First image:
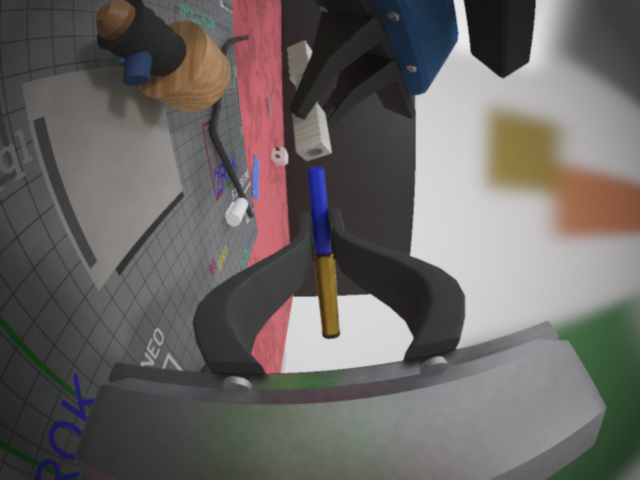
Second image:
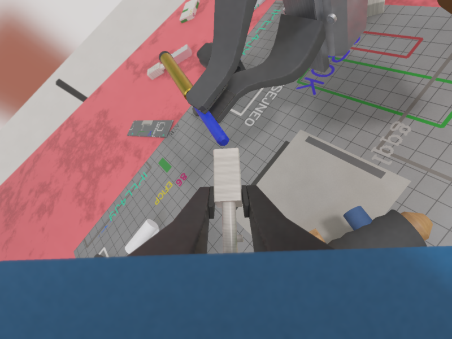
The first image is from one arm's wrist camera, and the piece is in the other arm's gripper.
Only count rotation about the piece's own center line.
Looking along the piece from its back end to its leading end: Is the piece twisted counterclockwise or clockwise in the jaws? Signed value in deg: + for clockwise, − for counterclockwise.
-4
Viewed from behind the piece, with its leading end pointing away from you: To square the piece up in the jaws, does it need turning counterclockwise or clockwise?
clockwise
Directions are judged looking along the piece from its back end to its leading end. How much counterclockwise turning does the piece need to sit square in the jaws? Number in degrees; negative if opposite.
-4
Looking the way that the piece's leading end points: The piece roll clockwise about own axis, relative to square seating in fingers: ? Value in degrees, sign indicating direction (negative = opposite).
-4
